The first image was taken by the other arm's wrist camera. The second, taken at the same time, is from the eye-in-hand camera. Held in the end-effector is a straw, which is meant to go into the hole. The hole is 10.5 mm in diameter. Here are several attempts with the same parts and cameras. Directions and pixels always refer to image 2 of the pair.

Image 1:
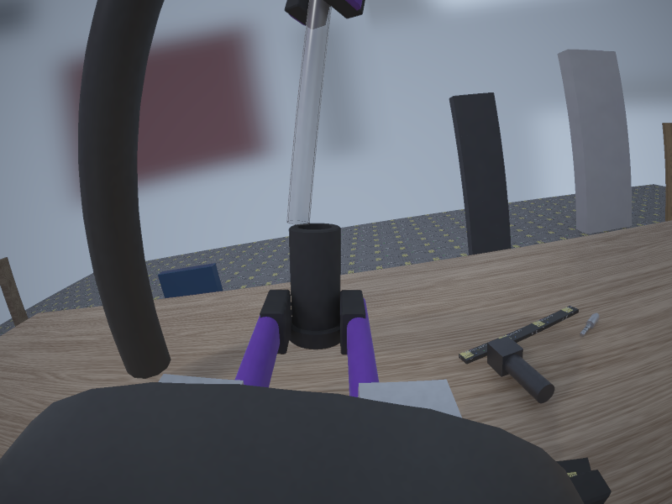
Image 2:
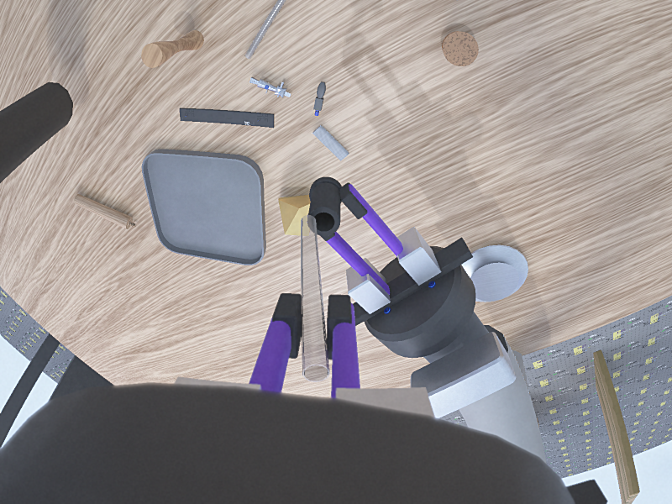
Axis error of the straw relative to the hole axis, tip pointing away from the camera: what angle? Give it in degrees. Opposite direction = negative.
3
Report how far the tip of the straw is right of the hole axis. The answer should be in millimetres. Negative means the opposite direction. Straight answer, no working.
-7

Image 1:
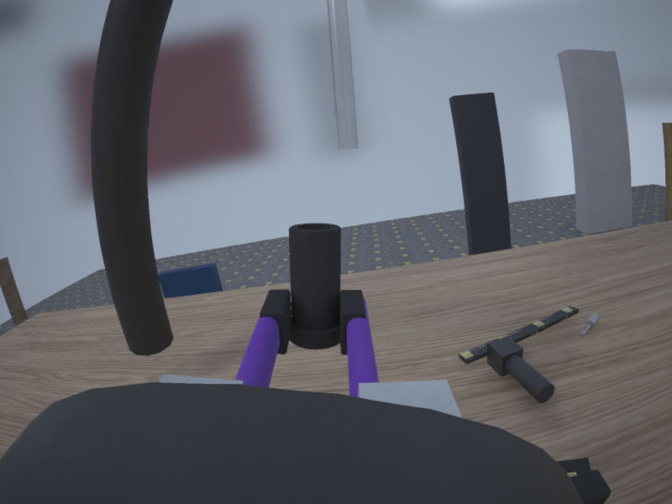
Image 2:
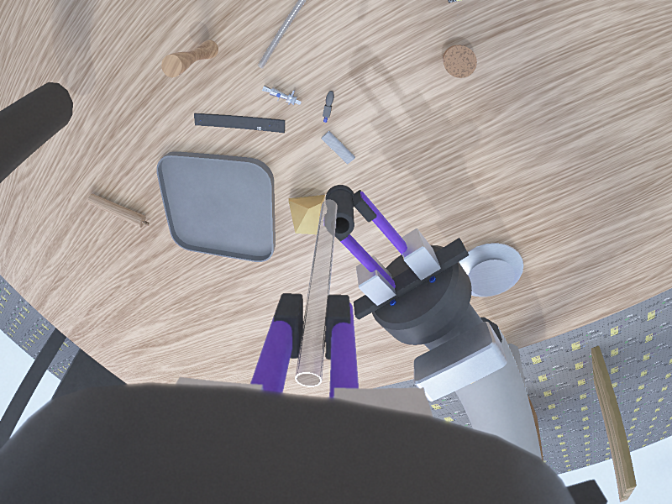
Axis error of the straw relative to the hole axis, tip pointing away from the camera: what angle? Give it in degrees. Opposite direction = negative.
-4
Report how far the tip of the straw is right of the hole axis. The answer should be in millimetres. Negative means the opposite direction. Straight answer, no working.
-6

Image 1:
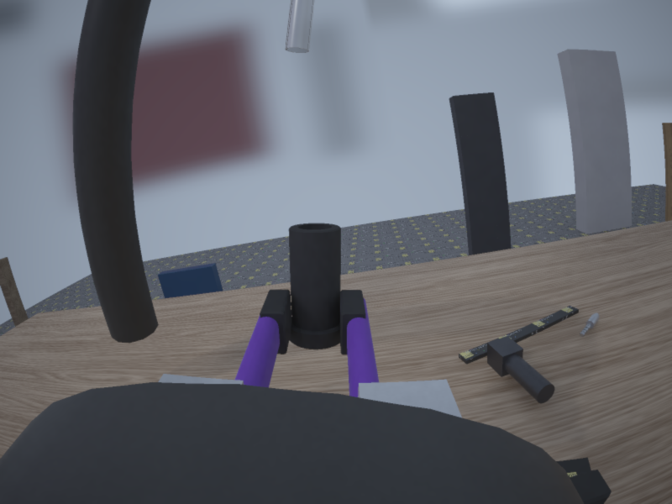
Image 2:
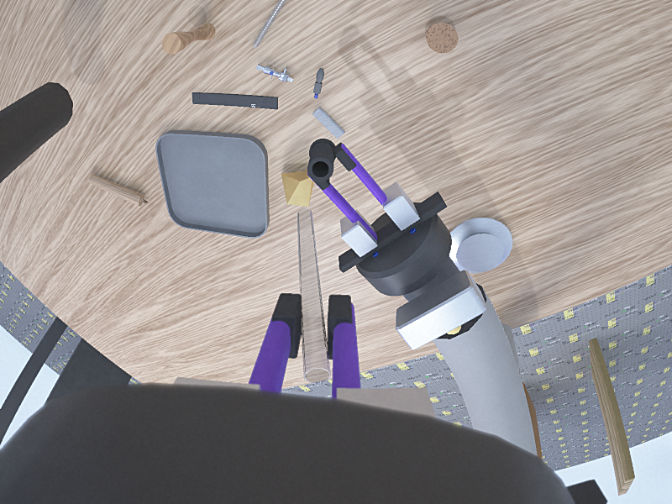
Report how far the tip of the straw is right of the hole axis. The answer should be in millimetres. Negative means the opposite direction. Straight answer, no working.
-4

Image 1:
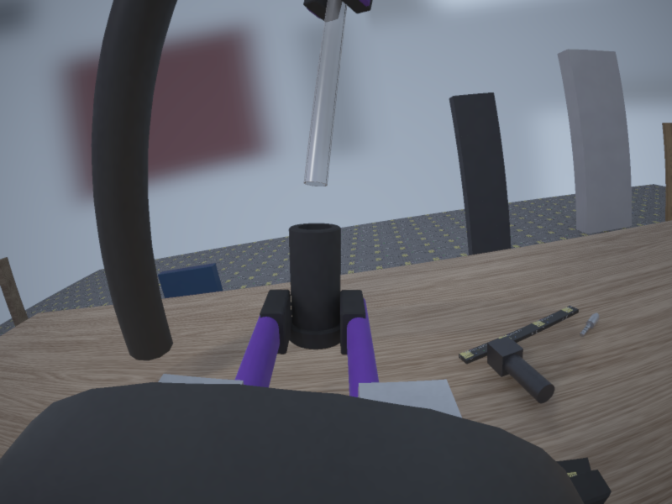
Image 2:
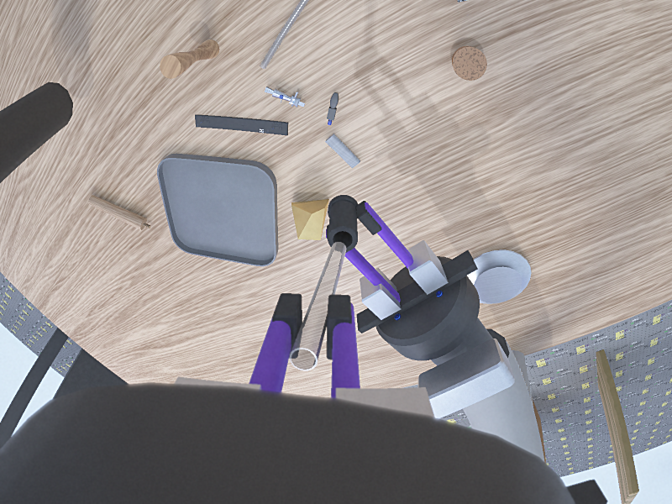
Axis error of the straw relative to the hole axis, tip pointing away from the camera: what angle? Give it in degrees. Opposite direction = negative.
15
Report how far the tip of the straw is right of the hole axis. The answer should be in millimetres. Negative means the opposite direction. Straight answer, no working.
-2

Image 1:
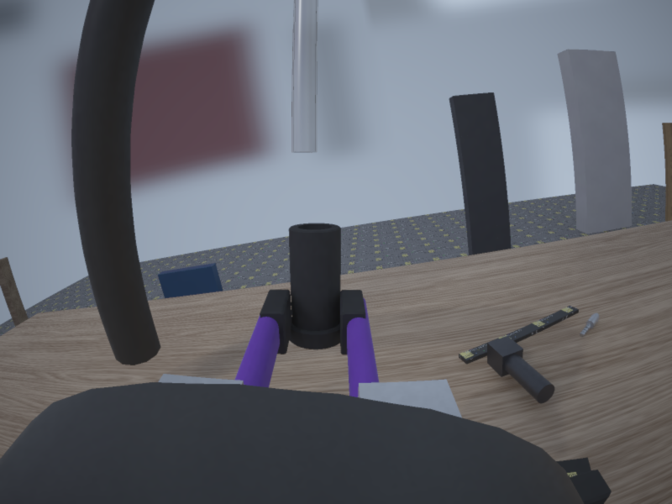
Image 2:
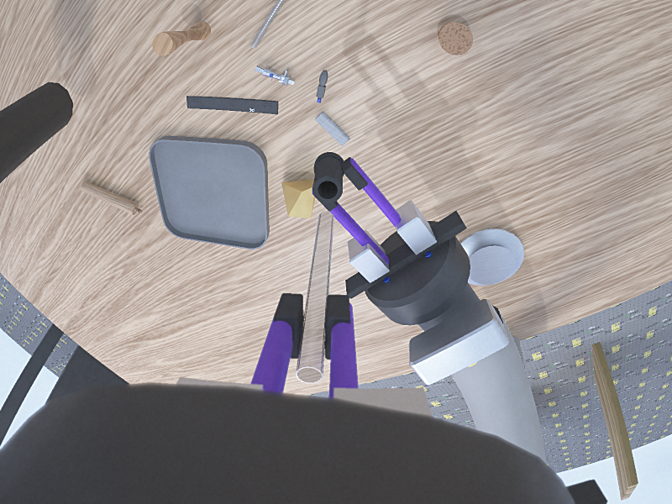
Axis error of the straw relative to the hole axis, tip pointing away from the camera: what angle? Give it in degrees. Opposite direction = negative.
1
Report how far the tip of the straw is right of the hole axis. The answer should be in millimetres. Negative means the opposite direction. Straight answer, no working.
0
